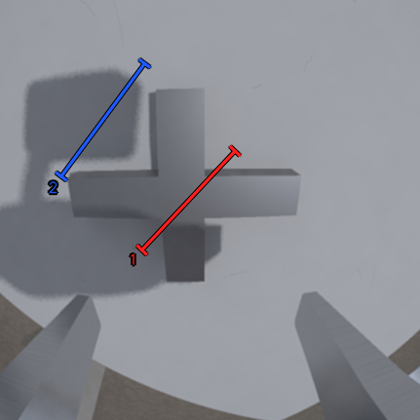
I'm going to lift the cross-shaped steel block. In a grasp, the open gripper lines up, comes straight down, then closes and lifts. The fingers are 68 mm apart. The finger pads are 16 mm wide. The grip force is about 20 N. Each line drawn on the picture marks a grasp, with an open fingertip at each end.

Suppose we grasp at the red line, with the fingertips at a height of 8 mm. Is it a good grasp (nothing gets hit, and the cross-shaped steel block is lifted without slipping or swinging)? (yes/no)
yes
